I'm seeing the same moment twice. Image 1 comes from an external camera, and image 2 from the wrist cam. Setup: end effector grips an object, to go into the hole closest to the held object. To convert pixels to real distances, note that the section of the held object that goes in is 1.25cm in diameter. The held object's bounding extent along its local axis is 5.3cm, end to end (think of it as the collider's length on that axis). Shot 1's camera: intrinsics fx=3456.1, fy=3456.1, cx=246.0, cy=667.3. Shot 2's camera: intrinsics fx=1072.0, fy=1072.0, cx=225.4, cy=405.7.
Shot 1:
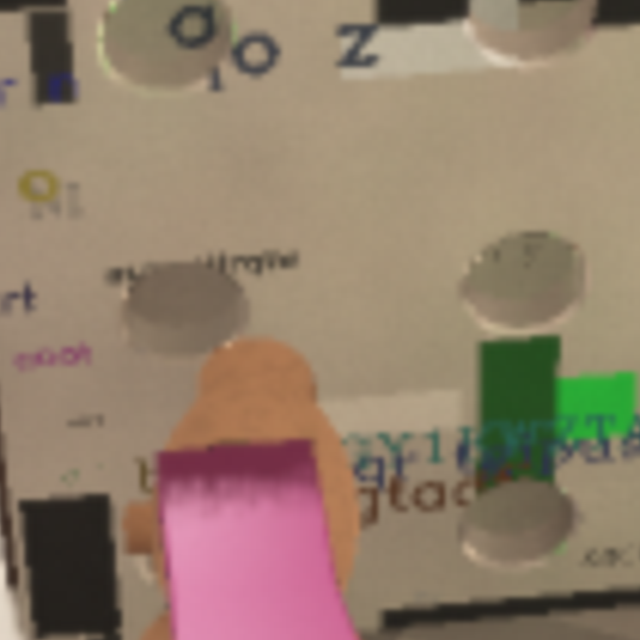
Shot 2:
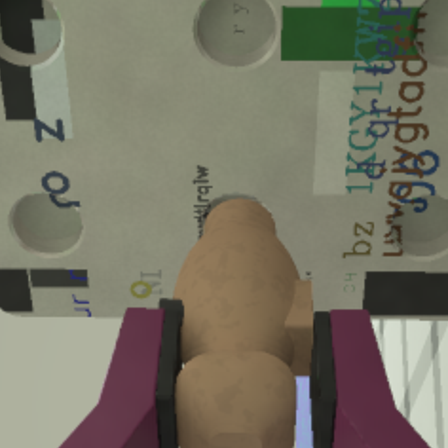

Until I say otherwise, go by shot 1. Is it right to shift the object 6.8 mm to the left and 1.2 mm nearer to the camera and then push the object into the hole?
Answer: Not yet. Swing the object's rear end 6.0 degrees to the right, pivoting on its leading end. Then make that move, and push it straight in.

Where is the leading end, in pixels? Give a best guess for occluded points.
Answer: [256, 380]

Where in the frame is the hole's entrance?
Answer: [184, 314]

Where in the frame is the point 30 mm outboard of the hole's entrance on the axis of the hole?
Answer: [206, 499]

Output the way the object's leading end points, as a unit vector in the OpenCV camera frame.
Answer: [0.01, -0.71, 0.71]

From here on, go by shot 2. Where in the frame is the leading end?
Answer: [240, 226]

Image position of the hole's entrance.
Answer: [236, 227]

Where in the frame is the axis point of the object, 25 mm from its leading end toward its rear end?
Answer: [238, 322]

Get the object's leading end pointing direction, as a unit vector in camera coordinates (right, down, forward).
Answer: [0.02, -0.73, 0.69]

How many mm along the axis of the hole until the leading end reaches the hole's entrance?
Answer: 11.2 mm

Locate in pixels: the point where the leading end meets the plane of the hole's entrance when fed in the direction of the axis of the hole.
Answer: [240, 194]

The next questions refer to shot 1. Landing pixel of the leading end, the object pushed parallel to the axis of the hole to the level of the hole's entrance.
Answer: [247, 314]

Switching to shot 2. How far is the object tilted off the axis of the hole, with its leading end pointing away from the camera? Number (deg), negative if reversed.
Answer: -6.0

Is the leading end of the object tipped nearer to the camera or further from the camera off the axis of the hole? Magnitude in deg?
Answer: 6.0 degrees nearer
